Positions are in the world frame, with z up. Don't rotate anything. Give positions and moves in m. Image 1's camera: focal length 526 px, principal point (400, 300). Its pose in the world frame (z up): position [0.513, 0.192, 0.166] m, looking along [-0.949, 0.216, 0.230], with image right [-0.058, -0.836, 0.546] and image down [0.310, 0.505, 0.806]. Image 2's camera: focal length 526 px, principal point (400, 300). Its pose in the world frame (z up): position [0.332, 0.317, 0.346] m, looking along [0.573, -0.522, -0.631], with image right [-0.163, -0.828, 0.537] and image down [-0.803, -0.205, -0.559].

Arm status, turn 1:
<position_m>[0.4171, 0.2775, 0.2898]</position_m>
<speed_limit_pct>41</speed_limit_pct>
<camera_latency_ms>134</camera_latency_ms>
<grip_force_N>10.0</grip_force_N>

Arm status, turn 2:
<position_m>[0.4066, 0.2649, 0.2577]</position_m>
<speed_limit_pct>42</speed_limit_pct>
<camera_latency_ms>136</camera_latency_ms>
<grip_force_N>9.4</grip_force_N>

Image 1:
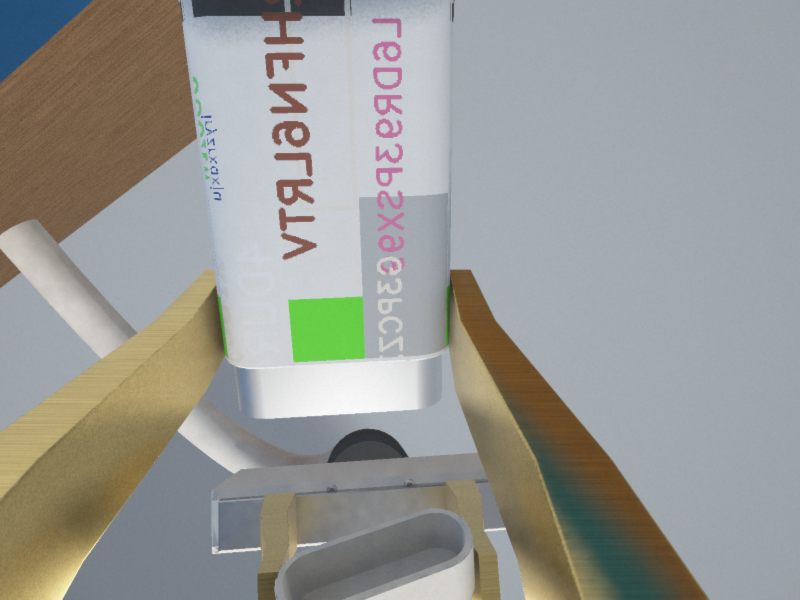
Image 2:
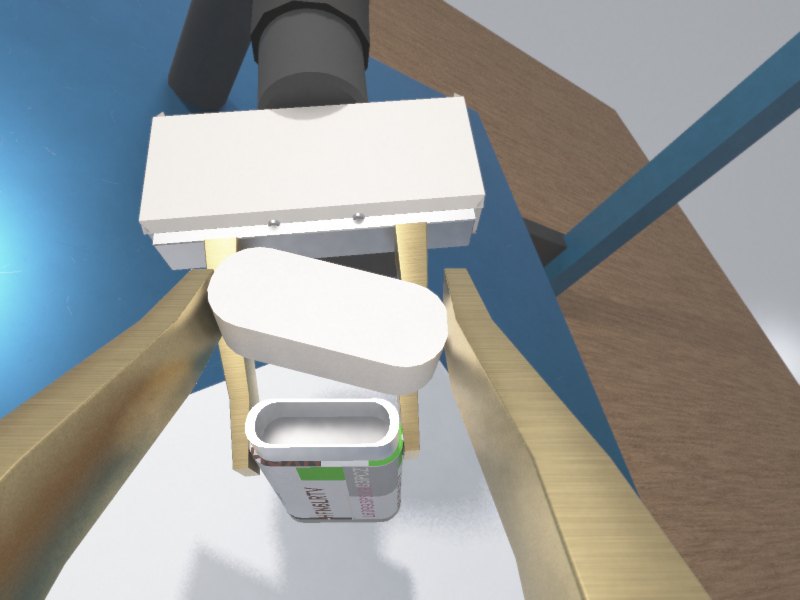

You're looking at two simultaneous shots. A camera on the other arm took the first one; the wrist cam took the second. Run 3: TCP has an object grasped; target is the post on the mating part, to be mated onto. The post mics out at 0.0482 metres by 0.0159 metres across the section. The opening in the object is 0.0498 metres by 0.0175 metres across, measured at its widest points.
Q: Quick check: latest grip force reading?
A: 9.4 N
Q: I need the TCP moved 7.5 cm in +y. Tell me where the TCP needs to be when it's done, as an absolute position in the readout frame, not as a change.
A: [0.4066, 0.3399, 0.2577]
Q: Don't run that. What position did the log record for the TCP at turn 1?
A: [0.4171, 0.2775, 0.2898]
